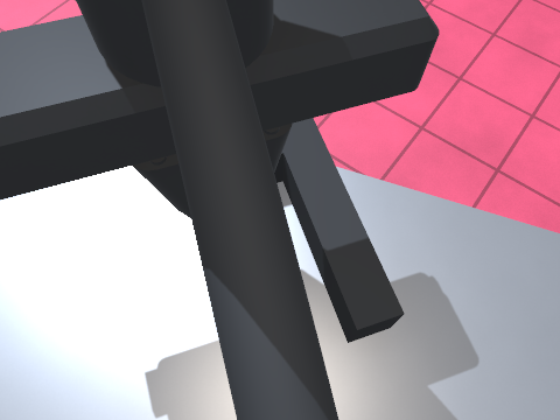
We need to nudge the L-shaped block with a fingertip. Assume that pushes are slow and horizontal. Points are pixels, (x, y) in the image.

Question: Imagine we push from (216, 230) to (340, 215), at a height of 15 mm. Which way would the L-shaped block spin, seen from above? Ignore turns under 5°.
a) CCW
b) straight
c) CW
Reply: a
